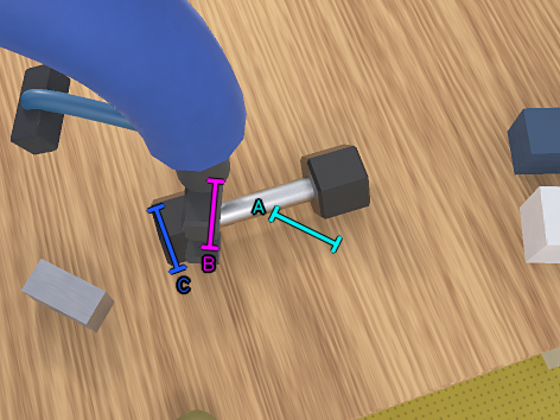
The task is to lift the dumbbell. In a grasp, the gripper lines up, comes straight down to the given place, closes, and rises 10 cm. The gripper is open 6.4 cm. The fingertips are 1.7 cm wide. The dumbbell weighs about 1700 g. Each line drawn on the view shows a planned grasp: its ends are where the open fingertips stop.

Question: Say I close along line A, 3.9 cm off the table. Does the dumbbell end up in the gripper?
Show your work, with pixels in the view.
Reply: Open fingertips: (274, 213) and (336, 244)
Way in: a finger hits the dumbbell at (264, 200).
Answer: No
